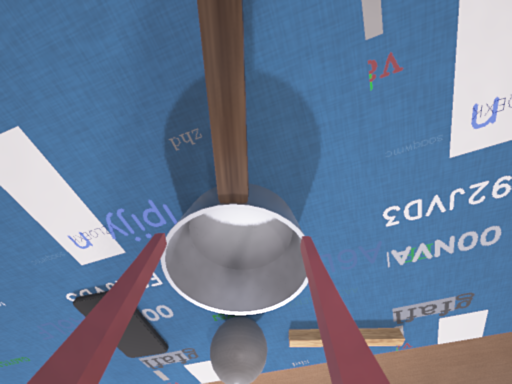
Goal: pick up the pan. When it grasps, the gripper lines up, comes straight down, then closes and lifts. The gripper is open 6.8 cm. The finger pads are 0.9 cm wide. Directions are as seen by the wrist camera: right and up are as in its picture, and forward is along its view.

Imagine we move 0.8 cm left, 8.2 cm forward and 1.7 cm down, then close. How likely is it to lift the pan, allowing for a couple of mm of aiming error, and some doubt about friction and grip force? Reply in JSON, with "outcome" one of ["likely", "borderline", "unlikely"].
{"outcome": "unlikely"}

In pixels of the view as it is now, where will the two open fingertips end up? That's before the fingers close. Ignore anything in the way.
[195, 238] and [273, 240]

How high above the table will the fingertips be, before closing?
3.8 cm

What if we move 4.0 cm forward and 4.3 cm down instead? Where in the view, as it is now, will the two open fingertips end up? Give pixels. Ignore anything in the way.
[189, 289] and [289, 290]

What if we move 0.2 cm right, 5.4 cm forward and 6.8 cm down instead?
[197, 314] and [289, 316]
